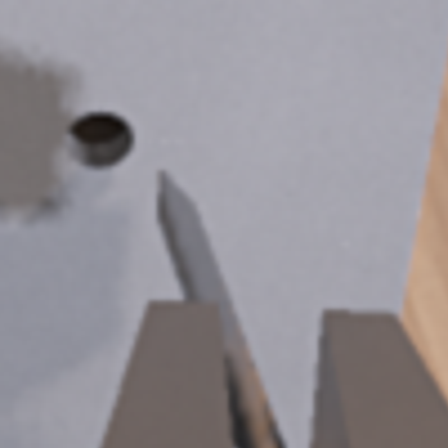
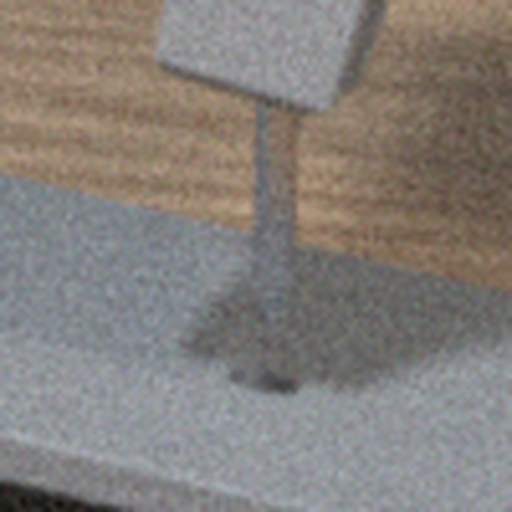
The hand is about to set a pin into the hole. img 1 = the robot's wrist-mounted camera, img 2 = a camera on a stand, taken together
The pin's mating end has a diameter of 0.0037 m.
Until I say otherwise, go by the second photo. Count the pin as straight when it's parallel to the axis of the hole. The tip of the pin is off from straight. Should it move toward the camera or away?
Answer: toward
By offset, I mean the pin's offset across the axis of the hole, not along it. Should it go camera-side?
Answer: No.
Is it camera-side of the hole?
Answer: Yes.
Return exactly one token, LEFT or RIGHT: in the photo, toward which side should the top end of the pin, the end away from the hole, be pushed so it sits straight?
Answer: RIGHT
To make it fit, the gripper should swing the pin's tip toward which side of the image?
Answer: Left
